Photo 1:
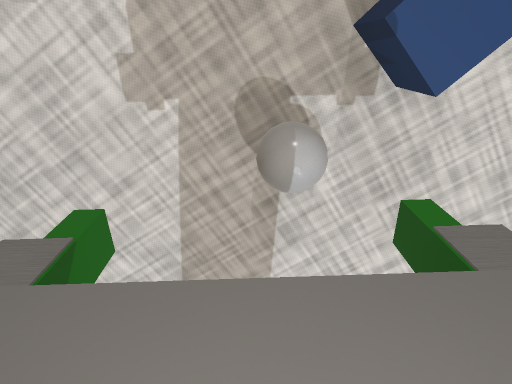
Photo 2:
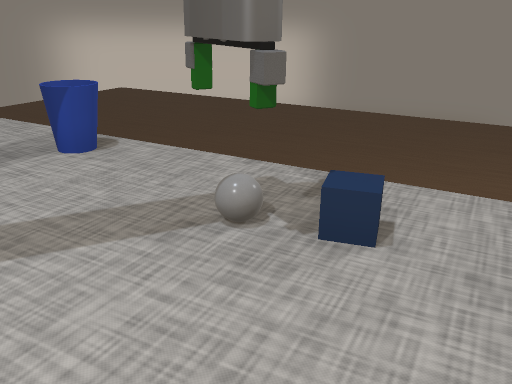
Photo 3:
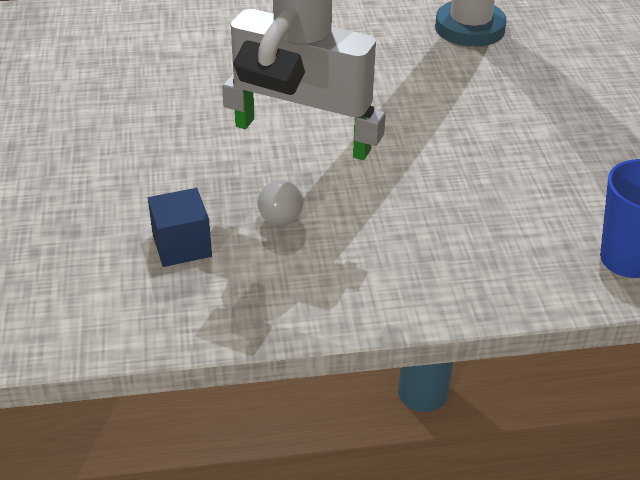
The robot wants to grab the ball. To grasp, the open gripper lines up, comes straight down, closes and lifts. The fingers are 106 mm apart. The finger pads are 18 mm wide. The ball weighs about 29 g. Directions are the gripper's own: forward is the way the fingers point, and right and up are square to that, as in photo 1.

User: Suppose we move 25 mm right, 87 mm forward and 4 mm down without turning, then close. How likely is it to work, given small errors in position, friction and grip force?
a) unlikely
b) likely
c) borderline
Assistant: b
